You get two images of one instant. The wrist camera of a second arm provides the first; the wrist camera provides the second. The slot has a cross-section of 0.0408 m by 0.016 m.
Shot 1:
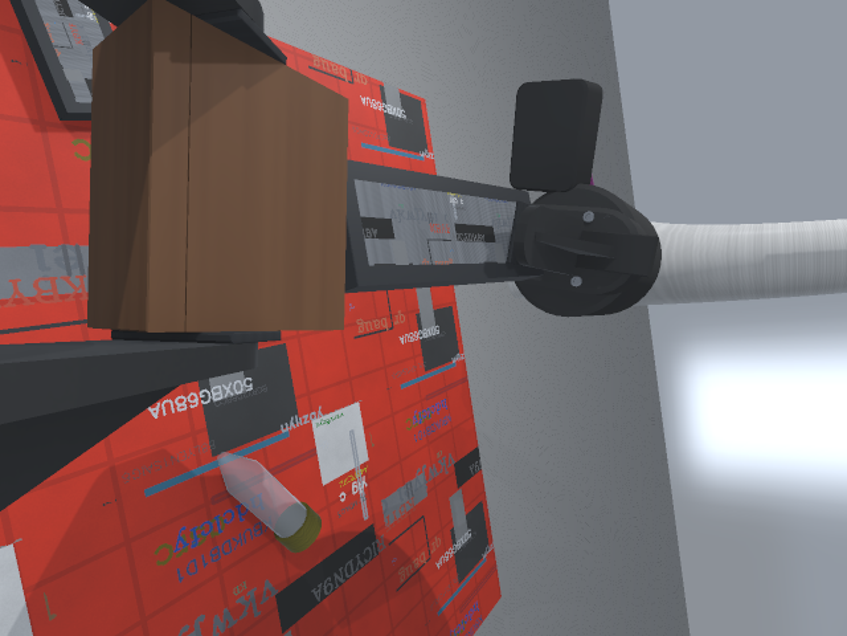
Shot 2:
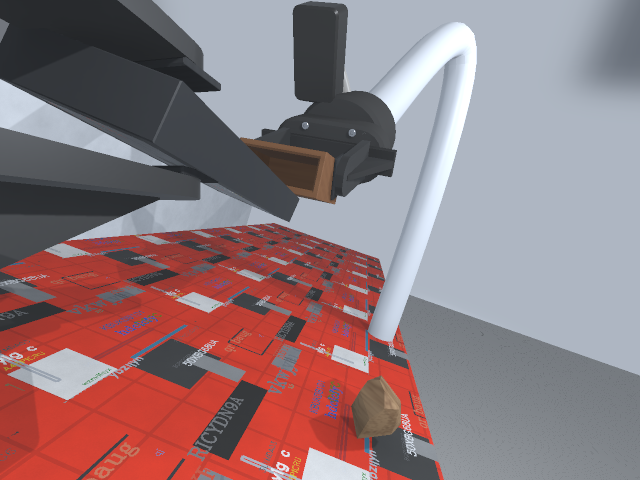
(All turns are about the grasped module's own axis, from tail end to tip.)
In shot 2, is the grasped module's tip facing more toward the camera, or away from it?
away
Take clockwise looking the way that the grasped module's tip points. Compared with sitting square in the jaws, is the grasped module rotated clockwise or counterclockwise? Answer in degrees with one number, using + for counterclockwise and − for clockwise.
-21
